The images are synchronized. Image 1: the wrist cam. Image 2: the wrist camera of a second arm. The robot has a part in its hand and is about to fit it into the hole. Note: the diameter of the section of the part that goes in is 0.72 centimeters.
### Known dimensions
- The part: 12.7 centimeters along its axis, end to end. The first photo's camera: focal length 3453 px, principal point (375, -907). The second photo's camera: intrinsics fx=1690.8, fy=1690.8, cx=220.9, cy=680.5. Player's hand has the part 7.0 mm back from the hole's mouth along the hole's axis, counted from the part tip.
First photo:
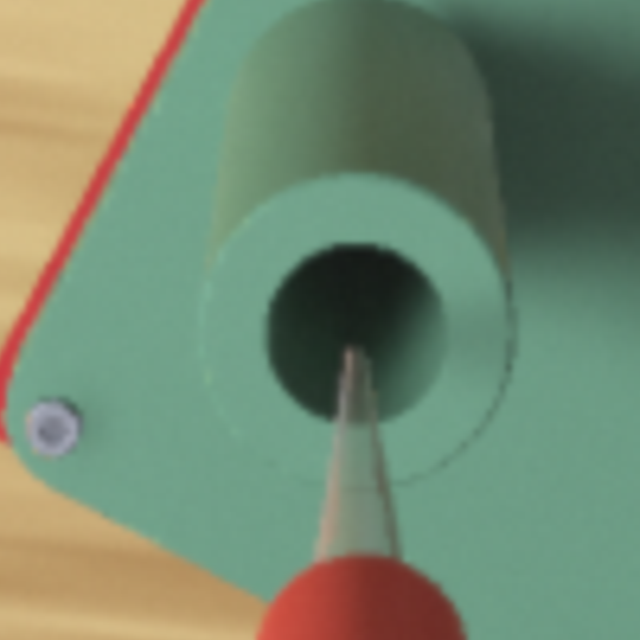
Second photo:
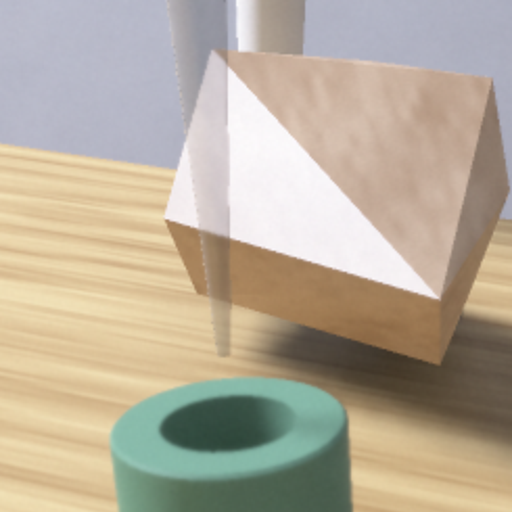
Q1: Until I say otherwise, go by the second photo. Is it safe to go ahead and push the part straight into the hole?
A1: Yes. It's lined up and straight, so slide it straight in.
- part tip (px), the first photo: (356, 356)
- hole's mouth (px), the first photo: (356, 334)
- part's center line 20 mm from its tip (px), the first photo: (358, 462)
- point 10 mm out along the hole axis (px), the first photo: (356, 382)
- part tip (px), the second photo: (224, 354)
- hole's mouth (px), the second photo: (228, 423)
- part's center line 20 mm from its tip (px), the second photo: (208, 151)
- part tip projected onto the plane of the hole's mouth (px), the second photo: (230, 419)
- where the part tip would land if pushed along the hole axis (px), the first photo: (356, 323)
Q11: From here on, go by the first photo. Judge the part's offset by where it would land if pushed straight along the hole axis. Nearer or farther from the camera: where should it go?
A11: farther
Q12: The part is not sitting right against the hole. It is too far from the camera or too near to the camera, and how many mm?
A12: Too near to the camera, by 0.8 mm.
